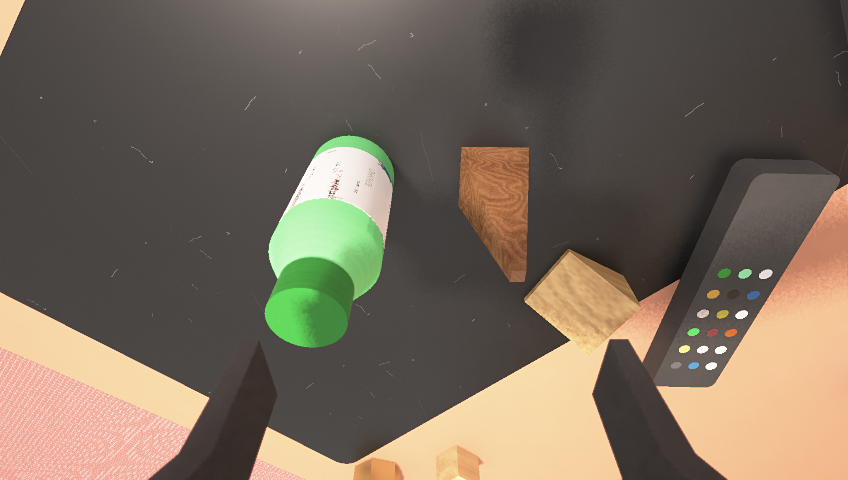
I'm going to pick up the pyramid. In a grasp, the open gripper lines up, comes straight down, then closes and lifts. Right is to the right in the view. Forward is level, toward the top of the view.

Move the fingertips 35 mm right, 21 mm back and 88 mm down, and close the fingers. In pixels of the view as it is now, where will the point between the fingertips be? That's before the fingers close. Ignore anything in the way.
(511, 237)

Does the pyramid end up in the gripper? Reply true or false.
true

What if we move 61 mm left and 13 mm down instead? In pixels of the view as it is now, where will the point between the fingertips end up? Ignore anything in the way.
(207, 328)

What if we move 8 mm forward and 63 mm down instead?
(432, 210)

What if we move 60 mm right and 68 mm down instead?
(592, 222)

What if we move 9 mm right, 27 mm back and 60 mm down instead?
(454, 291)
